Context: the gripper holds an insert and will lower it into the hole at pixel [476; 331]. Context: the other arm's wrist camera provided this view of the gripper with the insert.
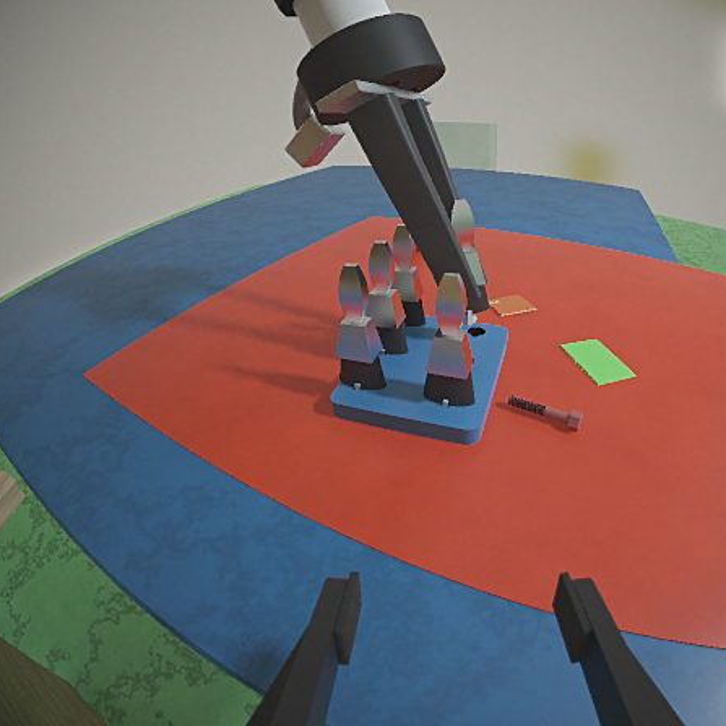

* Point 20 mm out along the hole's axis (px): (478, 304)
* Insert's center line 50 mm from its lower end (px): (463, 245)
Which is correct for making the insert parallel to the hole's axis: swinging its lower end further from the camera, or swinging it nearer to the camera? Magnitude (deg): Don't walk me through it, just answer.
Nearer, 3°
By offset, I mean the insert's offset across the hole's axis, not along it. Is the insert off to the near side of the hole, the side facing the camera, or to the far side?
near
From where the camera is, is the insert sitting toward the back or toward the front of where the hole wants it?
front
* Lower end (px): (467, 320)
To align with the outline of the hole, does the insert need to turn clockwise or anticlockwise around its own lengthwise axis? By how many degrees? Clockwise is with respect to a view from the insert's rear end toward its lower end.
Can't tell exactly from this view: somewhere between 56° clockwise and 17° clockwise. I'd look again from closer, or from another side.
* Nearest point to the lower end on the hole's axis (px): (477, 311)
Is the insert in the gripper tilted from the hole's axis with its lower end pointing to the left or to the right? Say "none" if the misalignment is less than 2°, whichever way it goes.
Right
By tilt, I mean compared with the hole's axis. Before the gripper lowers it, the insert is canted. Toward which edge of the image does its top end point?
Left
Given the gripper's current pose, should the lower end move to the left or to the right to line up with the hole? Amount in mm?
Right, 5.9 mm
